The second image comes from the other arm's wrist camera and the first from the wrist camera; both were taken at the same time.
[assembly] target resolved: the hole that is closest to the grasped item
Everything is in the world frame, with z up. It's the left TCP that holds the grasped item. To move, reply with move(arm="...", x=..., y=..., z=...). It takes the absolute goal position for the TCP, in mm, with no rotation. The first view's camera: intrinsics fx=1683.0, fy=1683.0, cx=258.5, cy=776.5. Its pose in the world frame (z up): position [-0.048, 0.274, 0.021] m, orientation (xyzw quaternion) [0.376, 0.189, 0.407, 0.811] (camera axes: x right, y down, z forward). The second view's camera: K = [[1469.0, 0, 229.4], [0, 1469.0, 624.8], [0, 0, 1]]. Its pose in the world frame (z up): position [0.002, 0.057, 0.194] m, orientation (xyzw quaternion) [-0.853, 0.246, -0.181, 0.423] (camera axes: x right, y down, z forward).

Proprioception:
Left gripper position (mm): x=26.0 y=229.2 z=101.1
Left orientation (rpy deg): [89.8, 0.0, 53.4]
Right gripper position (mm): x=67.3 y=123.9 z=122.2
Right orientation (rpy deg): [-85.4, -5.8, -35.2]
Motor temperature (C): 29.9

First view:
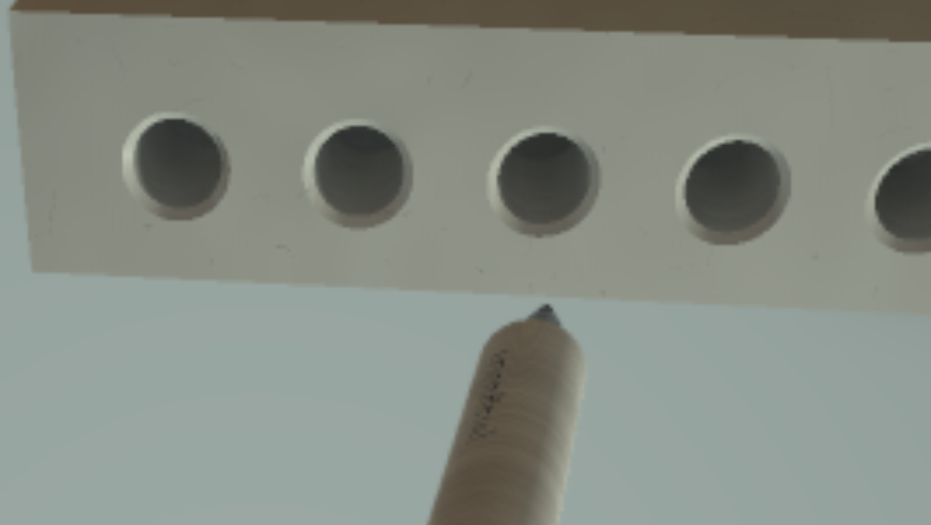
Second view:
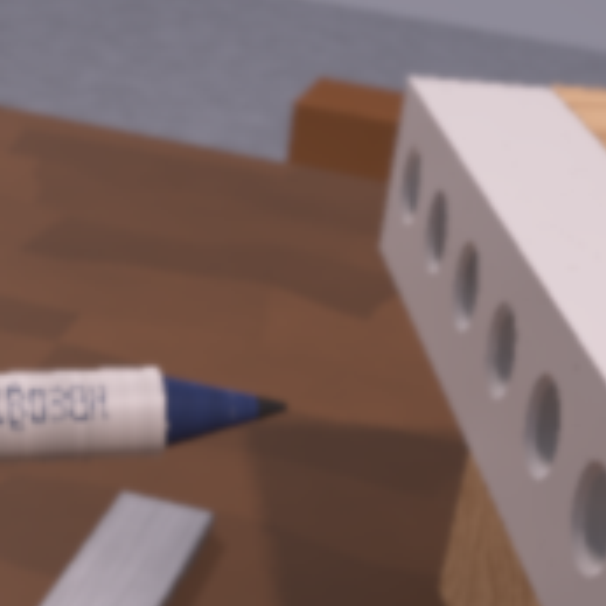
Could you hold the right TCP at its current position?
move(arm="right", x=67.3, y=123.9, z=122.2)
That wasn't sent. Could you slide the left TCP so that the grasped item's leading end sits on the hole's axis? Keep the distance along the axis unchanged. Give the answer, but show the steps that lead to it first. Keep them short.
Now at x=26.0 y=229.2 z=101.1
Move by x=0.0 y=0.1 z=-1.0
x: 26.0 + 0.0 = 26.0
y: 229.2 + 0.1 = 229.3
z: 101.1 - 1.0 = 100.1
So: move(arm="left", x=26.0, y=229.3, z=100.1)
